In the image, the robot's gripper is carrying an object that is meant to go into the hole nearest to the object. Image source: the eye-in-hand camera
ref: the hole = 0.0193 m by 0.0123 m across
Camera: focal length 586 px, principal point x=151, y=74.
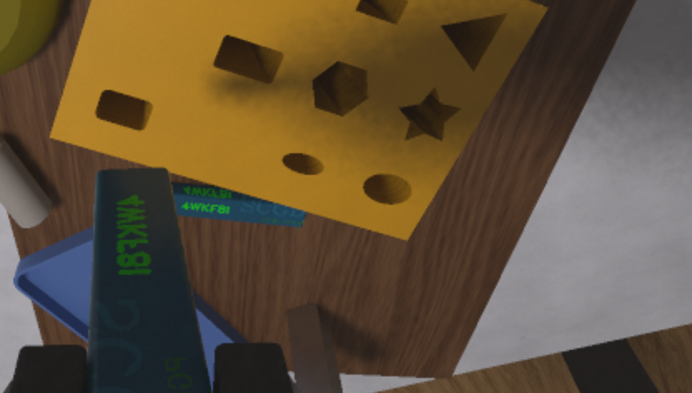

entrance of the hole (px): x=123, y=110
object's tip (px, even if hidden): x=132, y=186
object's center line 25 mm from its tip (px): x=137, y=248
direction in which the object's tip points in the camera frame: [-0.07, -0.33, 0.94]
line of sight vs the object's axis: 30°
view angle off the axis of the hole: 26°
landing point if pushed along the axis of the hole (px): x=136, y=80
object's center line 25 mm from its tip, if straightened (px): x=130, y=253

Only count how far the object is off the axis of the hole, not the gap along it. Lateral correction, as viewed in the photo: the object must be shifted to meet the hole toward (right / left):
Left

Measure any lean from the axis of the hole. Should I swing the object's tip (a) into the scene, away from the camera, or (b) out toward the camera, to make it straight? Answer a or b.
b

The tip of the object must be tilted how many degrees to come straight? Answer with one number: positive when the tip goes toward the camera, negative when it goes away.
+3°

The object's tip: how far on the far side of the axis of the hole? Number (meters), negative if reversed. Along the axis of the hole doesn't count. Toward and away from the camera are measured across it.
-0.0118

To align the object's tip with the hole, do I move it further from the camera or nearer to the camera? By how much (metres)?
further, 0.0118 m

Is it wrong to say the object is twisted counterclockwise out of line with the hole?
No

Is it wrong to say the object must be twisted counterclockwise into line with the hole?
Yes

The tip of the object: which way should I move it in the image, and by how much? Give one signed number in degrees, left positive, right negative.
-3°
